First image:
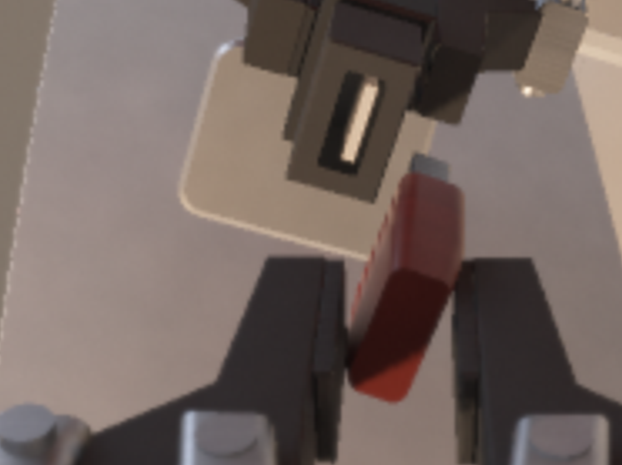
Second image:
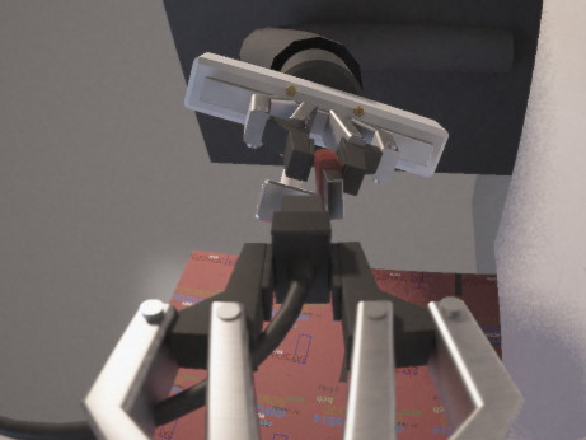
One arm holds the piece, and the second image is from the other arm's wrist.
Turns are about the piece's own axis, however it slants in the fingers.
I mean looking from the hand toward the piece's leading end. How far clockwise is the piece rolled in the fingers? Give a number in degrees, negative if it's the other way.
20
